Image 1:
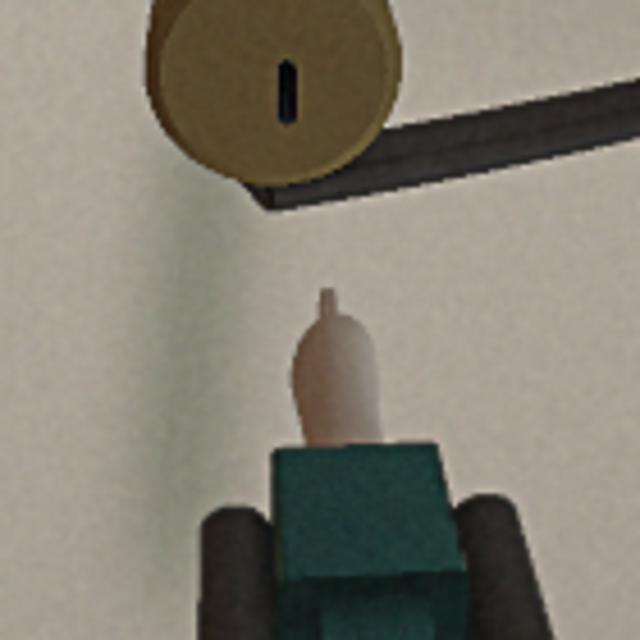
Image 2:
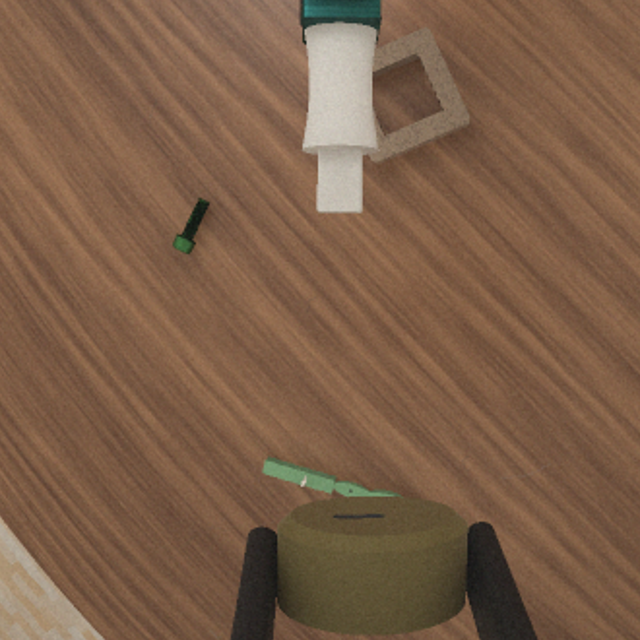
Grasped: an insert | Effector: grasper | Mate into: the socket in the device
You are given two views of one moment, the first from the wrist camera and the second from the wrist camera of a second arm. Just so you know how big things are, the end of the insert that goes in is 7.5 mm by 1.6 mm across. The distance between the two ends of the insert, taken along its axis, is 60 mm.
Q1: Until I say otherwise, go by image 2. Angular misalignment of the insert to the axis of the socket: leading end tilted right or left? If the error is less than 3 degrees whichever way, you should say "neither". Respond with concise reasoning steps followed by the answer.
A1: Leading end at [340, 212]
30 mm back along its center line: [340, 43]
If it were straight, that would be at [339, 44]
The difference has a component of 1.6 px right
At about 5.64 px/mm, that's 1.6 / 5.64 = 0.3 mm
Its rear end leans asin(0.3 / 30) = 1° that way, so its leading end points left
=> neither

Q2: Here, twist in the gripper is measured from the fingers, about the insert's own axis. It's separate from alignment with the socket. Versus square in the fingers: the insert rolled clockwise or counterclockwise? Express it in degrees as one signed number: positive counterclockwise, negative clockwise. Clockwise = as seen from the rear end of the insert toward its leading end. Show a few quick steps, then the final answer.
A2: Across its leading end, its midline runs from [317, 212] to [362, 212]
Square in the fingers, that would run from [317, 212] to [362, 212]
So it's rolled about 0°
=> 0

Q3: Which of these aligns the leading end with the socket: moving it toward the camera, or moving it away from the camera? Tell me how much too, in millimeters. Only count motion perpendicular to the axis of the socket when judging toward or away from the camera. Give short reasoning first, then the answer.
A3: Image 2: leading end at [340, 212], socket at [358, 516]
Image 1: leading end at [327, 320], socket at [286, 92]
Let g be the gap along the axis, d the offset away from image 2's camera, and s the offset to the right in image 2
s ≈ -3.3 mm
In image 2 it looks 48.7 mm out along the axis: 0.97 g + 0.26 d = 48.7
In image 1 it looks 1.5 mm across the axis (right is positive): -0.99 d + 0.13 s = 1.5
Solving: g = 50.7 mm, d = -1.9 mm
=> Away, 1.9 mm

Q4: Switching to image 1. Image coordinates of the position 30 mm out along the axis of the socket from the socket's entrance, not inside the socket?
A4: [297, 196]

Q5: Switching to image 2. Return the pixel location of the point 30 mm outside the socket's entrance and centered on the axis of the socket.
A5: [360, 339]

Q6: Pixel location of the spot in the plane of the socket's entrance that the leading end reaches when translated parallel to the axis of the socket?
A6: [338, 519]

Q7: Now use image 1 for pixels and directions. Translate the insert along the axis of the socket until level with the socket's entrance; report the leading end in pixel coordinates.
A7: [302, 117]
